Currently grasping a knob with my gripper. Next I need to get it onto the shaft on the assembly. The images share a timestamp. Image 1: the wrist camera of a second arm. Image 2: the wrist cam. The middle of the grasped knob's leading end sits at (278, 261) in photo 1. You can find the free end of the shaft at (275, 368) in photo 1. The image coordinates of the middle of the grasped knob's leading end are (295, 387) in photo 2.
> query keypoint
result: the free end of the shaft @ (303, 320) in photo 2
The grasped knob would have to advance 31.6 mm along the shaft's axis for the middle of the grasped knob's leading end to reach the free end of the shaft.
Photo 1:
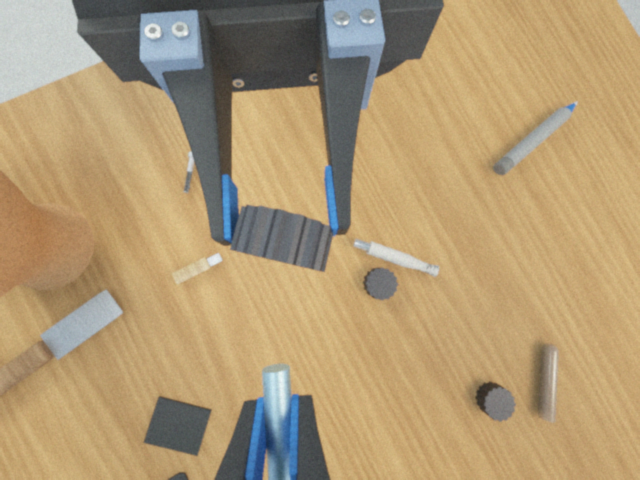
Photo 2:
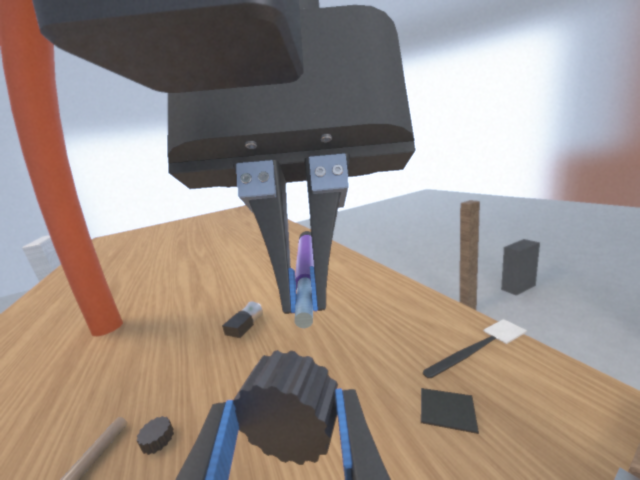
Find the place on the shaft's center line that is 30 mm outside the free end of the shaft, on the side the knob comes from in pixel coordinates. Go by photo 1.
(269, 266)

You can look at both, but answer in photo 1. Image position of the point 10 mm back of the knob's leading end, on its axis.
(285, 231)

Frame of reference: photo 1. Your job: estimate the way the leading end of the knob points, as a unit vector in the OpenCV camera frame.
[-0.23, 0.97, -0.11]

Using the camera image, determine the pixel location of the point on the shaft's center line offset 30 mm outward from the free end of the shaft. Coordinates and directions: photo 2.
(301, 374)

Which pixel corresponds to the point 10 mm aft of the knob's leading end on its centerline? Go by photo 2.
(284, 414)

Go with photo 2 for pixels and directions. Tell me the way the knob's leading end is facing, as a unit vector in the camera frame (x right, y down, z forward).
[0.28, -0.35, 0.90]

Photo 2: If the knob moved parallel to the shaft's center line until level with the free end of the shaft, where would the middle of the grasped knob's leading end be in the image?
(299, 328)

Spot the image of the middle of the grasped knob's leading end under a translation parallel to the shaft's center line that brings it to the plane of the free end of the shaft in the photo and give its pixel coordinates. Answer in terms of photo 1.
(284, 363)

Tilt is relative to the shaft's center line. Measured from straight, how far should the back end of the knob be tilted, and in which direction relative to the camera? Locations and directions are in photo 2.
3°, toward the camera

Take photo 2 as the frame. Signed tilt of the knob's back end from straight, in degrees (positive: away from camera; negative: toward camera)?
+3°

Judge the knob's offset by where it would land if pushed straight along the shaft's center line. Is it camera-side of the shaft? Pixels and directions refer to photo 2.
No.

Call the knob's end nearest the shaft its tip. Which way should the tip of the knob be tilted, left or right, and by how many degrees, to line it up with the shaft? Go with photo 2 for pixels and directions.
Left, 18 degrees

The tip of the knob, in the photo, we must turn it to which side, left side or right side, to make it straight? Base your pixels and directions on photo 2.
left

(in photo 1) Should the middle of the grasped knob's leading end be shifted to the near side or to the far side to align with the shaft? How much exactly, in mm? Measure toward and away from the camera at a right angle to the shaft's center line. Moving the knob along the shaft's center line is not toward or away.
Near side, 3.4 mm

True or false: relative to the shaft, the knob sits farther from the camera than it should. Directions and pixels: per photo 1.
True

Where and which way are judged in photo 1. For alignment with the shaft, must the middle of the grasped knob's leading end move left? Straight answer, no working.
Yes

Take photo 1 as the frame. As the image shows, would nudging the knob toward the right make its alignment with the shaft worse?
Yes
